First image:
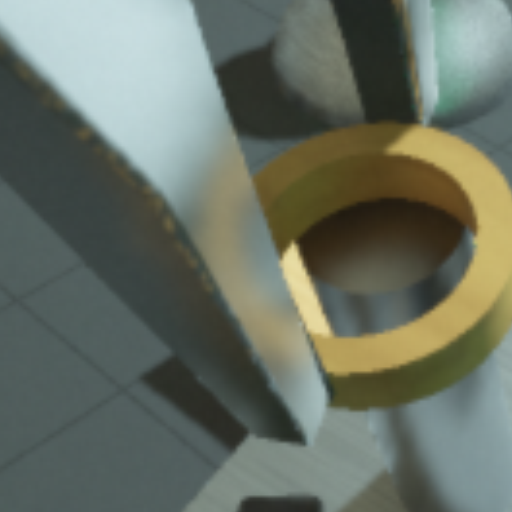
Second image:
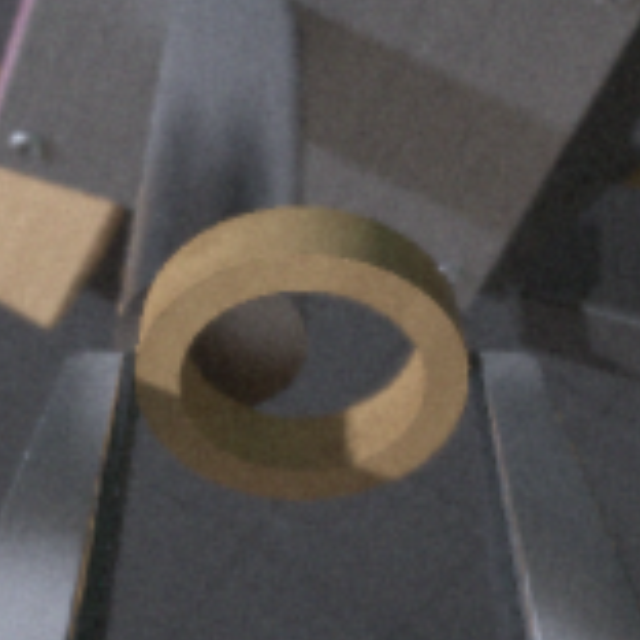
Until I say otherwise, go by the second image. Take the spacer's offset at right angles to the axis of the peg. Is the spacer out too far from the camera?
No
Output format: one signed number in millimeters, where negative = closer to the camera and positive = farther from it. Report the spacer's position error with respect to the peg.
-3
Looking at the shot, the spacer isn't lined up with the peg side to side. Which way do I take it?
Left
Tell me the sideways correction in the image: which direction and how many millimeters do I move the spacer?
Left, 8 mm
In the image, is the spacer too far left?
No
